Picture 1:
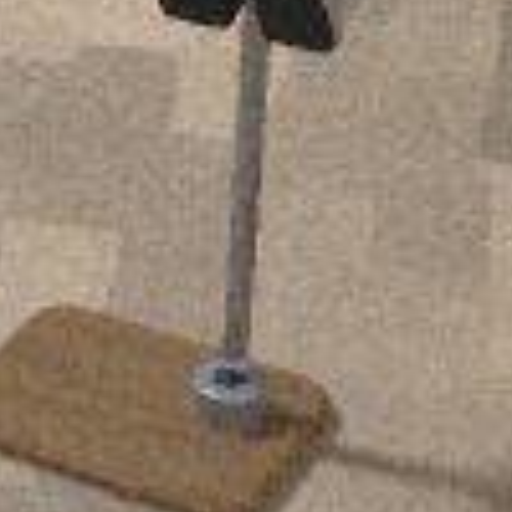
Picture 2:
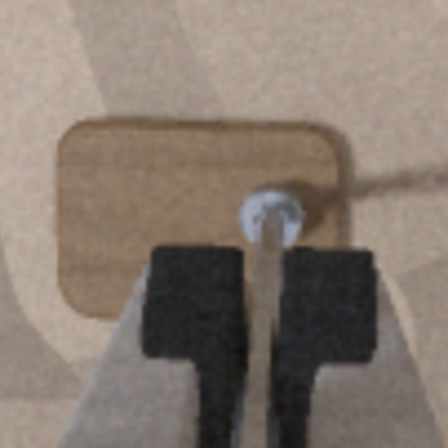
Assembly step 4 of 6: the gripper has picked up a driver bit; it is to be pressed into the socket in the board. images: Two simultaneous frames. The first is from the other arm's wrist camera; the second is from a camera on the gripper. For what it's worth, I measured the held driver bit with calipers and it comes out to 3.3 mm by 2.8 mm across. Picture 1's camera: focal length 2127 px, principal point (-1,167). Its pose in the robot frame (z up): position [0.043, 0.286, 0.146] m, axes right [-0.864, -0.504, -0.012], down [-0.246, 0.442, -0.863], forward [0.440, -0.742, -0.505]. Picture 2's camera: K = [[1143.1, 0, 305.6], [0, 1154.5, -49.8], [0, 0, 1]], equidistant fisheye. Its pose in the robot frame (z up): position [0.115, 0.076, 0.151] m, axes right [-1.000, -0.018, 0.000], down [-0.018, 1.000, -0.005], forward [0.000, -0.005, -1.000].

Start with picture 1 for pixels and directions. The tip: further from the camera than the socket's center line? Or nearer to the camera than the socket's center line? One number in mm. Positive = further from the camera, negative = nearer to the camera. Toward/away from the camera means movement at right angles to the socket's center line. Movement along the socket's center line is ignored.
1
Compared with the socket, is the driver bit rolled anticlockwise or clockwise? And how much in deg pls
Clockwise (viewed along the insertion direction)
Unclear from this view: probably between 35° clockwise and 6° anticlockwise. A closer look or another angle would help.
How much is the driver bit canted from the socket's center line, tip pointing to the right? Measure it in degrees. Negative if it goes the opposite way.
-1
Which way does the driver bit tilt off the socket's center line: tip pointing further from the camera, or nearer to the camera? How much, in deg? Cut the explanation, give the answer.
further, 1°
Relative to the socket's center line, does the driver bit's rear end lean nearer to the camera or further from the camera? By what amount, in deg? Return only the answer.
nearer, 1°
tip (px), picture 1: (234,355)
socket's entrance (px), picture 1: (230,376)
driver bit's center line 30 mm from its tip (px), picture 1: (250,118)
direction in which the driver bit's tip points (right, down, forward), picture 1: [0.00, 0.86, 0.52]
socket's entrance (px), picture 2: (271,220)
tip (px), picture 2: (270,217)
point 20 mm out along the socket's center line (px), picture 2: (265,261)
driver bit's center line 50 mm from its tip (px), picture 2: (260,355)
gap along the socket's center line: 2 mm
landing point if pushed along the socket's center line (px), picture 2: (271,213)
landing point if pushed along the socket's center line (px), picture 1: (233,372)
